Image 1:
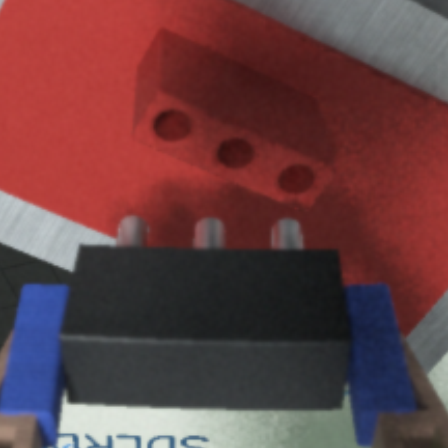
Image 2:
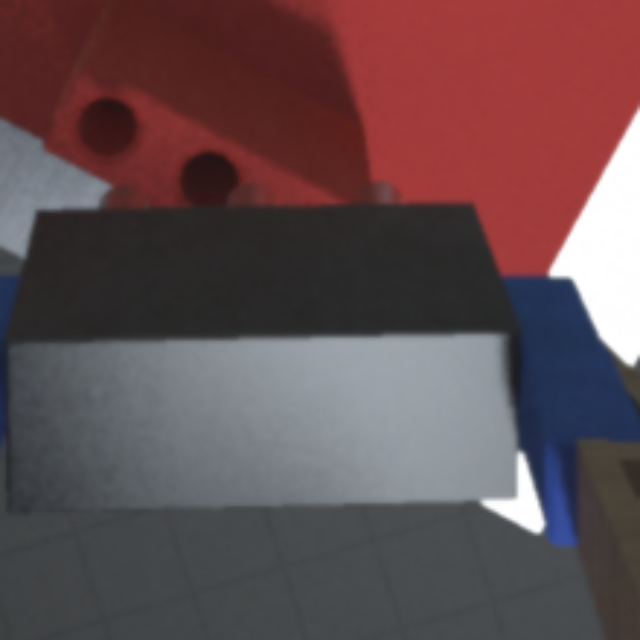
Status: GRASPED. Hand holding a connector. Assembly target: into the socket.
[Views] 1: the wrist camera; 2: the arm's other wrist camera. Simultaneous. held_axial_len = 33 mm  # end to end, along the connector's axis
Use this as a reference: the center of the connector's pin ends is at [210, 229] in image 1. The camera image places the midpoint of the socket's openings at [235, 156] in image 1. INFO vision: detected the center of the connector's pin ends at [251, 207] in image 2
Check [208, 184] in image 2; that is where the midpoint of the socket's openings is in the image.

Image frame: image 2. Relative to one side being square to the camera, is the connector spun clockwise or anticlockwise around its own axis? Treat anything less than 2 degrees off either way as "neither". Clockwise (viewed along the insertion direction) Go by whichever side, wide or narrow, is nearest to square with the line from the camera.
Clockwise
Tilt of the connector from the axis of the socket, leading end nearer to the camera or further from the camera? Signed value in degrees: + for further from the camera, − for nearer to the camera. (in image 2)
-1
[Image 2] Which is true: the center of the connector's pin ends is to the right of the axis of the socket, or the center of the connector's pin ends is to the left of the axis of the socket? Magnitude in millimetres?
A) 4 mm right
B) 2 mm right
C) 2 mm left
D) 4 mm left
A
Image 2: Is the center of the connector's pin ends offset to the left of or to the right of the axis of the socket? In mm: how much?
4 mm right
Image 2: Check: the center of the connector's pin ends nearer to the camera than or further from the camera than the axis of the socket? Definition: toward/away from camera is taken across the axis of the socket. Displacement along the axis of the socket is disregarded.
Nearer
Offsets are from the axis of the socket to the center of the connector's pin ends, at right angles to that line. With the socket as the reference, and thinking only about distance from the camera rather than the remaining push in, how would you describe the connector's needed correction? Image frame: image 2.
Further from the camera
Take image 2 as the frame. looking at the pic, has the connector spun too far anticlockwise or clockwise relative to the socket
anticlockwise
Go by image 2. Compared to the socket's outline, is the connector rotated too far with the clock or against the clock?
against
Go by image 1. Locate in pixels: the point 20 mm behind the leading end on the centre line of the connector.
[207, 313]
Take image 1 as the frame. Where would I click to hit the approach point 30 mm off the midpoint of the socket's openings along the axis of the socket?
[247, 272]
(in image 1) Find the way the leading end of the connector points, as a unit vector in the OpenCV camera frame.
[0.04, -0.37, 0.93]
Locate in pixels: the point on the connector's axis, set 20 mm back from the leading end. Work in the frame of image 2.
[258, 324]
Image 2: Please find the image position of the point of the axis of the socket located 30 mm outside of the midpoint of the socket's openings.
[189, 338]
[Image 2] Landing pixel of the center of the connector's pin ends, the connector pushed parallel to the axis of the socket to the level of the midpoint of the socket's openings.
[254, 144]
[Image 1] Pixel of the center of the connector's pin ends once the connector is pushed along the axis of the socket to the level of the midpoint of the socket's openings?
[207, 176]
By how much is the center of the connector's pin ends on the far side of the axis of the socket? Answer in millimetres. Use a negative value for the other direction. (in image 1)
4
